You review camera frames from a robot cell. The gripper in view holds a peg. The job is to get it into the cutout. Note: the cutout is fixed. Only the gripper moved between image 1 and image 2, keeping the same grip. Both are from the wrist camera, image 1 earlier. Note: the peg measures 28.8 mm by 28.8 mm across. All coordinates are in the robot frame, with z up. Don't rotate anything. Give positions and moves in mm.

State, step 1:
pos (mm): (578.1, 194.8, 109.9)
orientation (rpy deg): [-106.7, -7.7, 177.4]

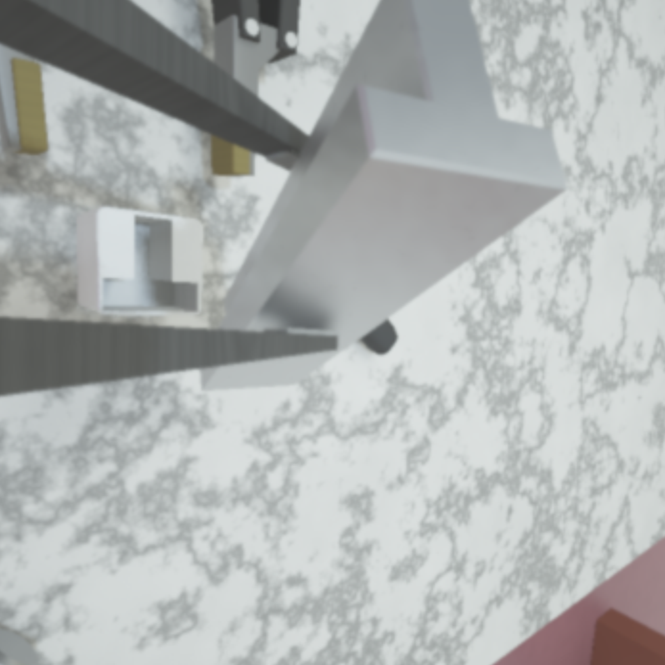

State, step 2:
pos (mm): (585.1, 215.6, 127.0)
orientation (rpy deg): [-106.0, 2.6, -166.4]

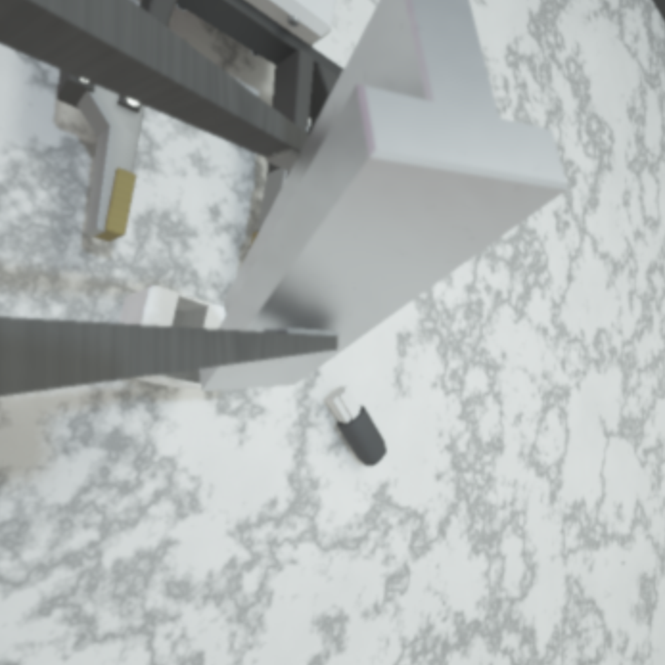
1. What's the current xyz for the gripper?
(585.1, 215.6, 127.0)
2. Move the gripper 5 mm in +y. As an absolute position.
(585.1, 220.6, 127.0)
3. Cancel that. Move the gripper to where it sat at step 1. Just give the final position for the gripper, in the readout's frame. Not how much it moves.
(578.1, 194.8, 109.9)
